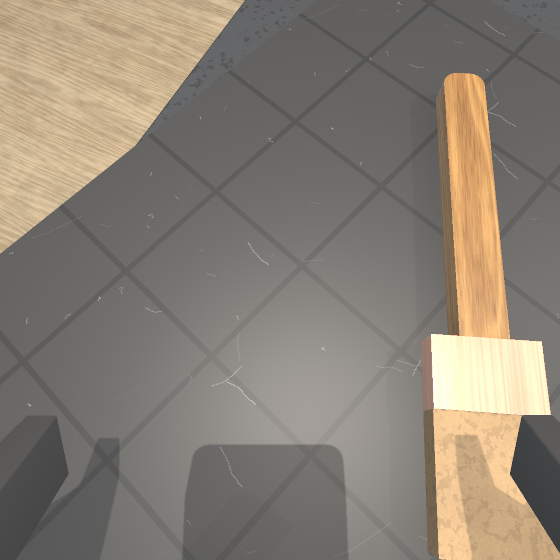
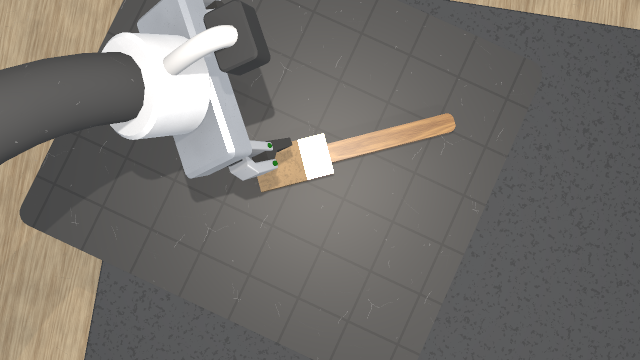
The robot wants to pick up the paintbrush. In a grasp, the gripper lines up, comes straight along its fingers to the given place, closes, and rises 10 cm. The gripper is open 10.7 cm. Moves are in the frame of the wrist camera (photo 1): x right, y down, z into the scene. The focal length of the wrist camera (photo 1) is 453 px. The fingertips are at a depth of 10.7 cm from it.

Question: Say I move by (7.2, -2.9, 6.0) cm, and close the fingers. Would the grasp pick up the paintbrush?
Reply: Yes.

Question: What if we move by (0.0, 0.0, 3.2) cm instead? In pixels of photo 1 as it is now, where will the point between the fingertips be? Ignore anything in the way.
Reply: (285, 407)

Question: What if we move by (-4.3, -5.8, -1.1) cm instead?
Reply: (87, 192)

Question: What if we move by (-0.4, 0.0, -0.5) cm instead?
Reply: (269, 454)

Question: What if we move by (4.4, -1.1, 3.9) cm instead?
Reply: (422, 369)
